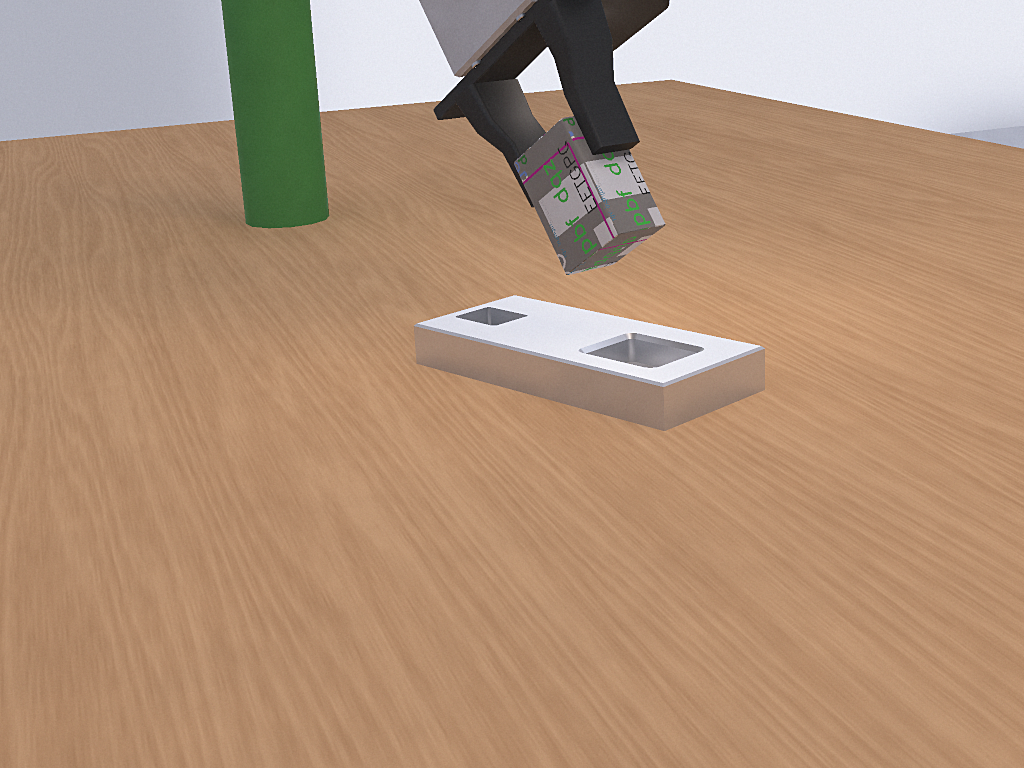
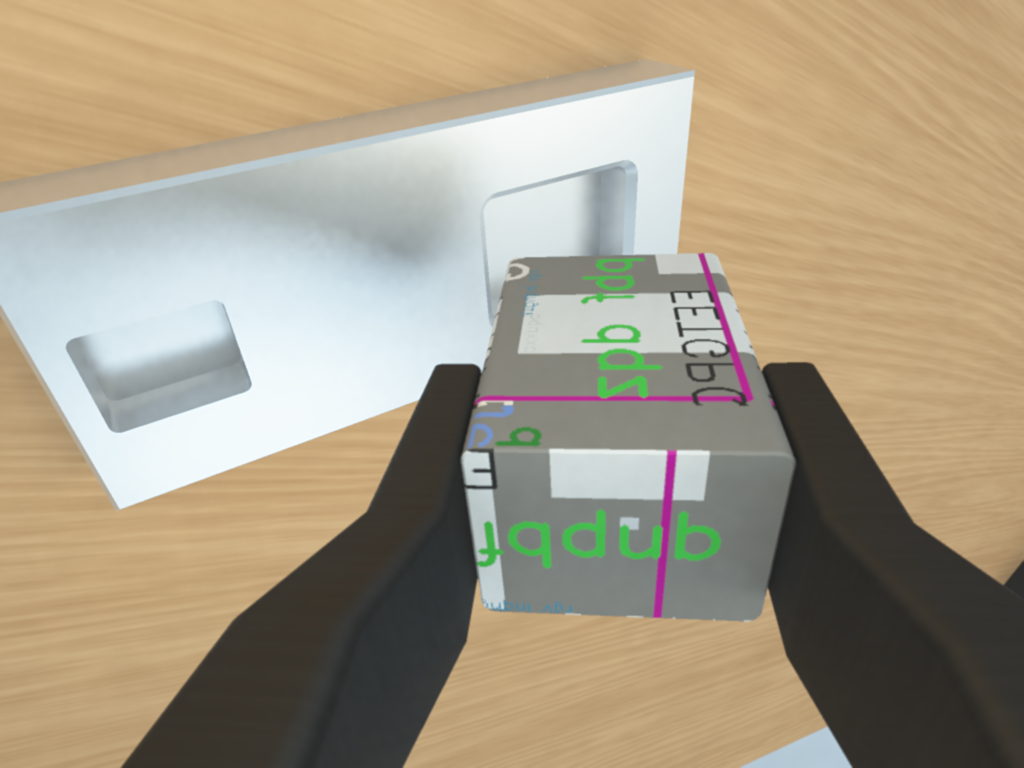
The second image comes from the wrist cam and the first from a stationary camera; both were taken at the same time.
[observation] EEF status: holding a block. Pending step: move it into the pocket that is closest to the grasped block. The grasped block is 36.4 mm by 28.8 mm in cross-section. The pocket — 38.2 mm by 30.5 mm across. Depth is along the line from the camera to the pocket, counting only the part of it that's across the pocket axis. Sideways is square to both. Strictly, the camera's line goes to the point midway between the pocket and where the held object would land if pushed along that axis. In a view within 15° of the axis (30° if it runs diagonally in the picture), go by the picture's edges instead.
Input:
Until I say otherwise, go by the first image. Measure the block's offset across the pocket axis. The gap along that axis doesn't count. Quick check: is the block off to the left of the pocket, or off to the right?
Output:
It's off to the left.
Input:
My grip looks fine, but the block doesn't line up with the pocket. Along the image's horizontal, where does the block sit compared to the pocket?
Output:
To the left of it.
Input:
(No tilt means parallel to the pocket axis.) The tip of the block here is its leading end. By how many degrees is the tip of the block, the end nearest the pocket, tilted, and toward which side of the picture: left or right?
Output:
23° to the right
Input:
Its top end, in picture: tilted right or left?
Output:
left
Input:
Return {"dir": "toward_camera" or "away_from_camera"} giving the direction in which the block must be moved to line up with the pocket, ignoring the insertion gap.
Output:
{"dir": "toward_camera"}
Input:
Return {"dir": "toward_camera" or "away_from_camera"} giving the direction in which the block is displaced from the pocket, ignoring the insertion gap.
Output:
{"dir": "away_from_camera"}
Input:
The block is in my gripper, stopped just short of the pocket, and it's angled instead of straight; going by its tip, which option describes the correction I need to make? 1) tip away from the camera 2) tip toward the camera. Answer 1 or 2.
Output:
1
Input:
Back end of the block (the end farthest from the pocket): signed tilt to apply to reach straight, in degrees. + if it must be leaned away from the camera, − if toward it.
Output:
-26°
